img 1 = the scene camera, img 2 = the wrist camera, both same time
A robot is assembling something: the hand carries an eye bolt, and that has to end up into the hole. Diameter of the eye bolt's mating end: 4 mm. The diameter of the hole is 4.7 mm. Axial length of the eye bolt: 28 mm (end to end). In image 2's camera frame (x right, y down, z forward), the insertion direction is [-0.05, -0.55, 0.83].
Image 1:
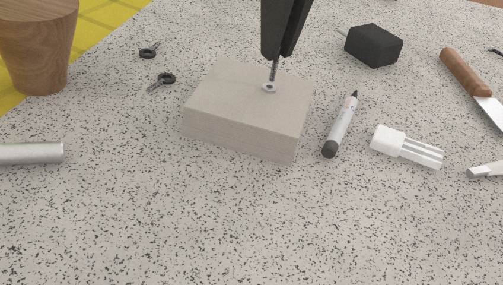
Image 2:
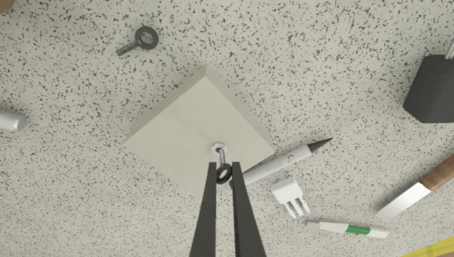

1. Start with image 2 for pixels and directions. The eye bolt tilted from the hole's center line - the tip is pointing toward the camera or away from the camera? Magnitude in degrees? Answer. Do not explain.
toward, 1°
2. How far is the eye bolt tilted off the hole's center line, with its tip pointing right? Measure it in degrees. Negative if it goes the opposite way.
-1
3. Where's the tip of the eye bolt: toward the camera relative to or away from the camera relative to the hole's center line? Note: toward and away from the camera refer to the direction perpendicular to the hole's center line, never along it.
toward
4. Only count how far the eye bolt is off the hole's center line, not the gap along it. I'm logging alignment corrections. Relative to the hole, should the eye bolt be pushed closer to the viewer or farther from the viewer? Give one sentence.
It should be pushed farther from the viewer.
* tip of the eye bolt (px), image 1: x=271, y=80
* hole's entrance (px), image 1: x=269, y=86
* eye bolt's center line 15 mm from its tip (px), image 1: x=276, y=60
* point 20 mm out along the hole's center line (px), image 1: x=274, y=60
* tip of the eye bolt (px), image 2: x=222, y=151
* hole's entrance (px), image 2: x=218, y=150
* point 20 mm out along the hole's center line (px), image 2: x=218, y=170
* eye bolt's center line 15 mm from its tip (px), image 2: x=223, y=166
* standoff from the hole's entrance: 3.1 mm
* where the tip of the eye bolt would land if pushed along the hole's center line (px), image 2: x=222, y=148
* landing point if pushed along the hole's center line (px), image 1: x=270, y=84
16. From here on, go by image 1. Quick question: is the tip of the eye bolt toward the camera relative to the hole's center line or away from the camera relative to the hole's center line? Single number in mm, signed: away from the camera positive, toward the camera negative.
2.9
